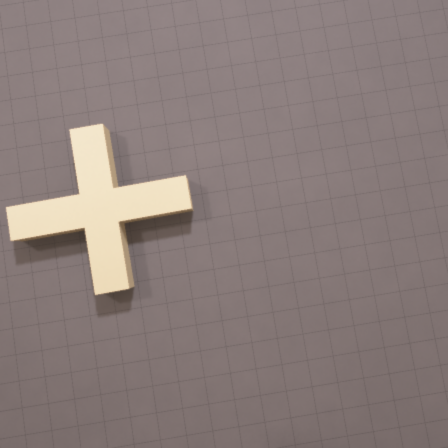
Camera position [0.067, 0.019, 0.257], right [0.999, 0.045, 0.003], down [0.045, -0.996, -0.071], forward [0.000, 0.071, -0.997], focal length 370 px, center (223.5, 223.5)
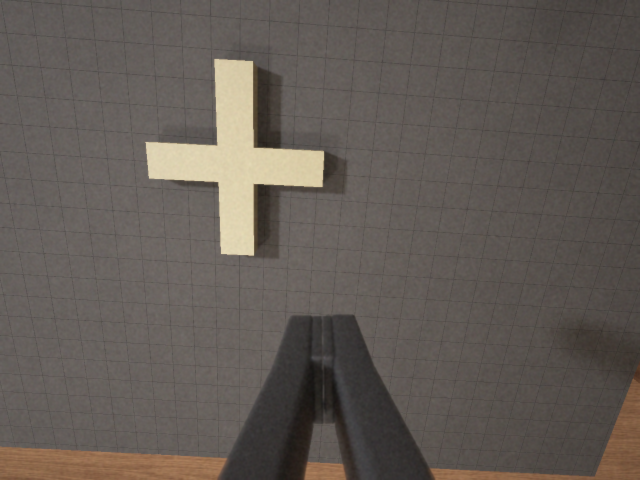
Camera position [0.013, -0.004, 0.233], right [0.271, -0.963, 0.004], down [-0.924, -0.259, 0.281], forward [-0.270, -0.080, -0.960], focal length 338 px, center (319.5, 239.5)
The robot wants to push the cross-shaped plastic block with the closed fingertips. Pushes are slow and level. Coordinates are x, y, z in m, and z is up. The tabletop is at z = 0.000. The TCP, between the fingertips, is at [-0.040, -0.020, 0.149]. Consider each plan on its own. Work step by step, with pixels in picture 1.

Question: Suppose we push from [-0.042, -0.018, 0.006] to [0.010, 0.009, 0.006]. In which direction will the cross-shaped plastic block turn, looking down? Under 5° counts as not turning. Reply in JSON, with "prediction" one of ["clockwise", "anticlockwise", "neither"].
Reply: Center of mass: [102, 209]
Path: [57, 298] to [137, 261]
Looking along the push, its line passes 0.042 m right of the center of mass.
Pushing on the right turns it counterclockwise.
Answer: {"prediction": "anticlockwise"}

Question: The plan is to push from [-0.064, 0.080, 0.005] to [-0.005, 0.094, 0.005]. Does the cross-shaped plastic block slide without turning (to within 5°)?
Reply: Center of mass: [102, 209]
Path: [37, 152] to [123, 137]
Looking along the push, its line passes 0.047 m left of the center of mass.
Pushing on the left turns it clockwise.
Answer: No
